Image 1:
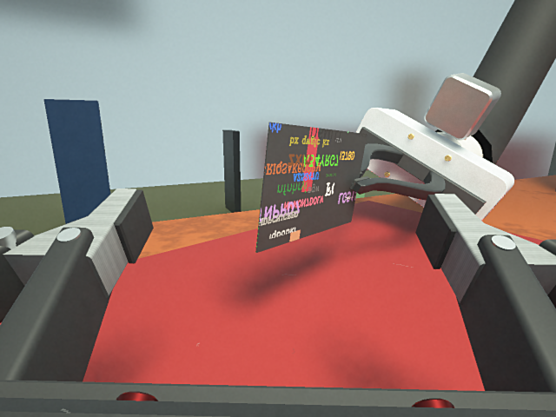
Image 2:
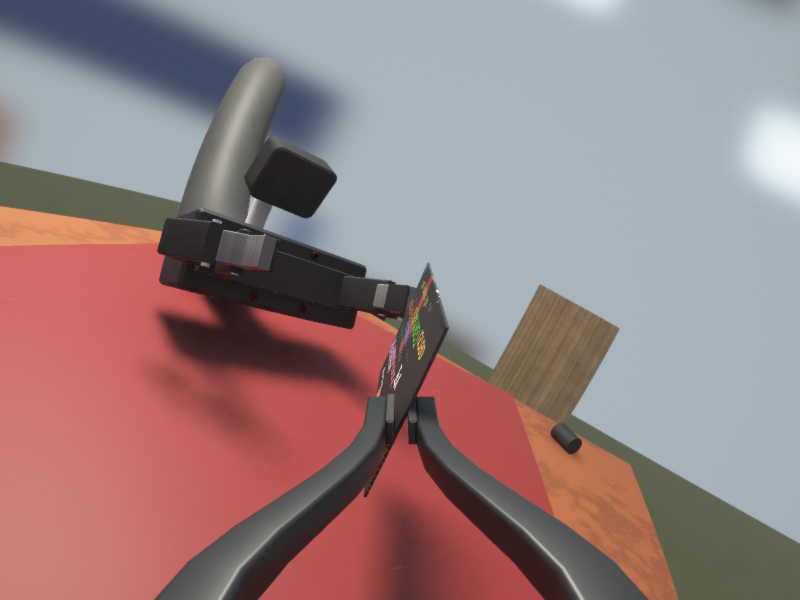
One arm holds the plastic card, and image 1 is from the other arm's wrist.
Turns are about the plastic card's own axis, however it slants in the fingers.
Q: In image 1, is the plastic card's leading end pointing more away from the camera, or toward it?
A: toward
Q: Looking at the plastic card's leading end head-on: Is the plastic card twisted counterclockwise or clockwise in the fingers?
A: counterclockwise
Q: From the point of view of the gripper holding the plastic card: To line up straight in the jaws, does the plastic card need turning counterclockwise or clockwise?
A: counterclockwise
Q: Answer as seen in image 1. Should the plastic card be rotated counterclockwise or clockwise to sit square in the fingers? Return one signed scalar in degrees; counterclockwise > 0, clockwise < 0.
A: -22
